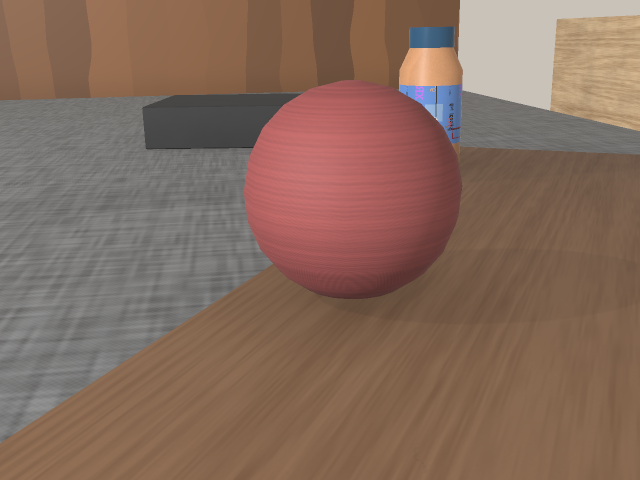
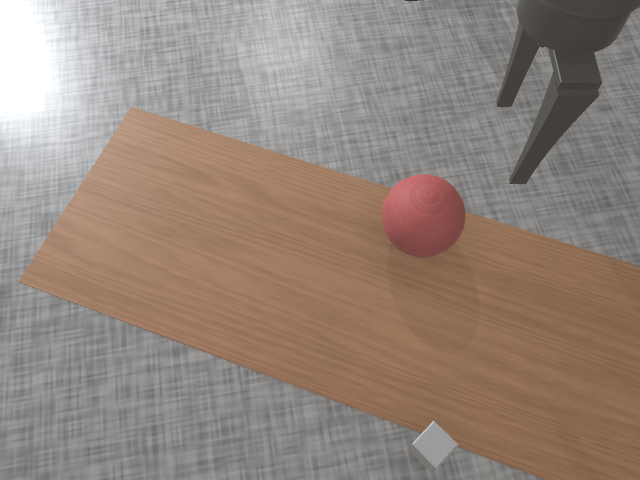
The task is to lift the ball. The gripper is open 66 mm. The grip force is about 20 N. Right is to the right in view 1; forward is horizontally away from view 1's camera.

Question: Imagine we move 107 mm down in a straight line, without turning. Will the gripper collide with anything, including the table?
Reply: No.
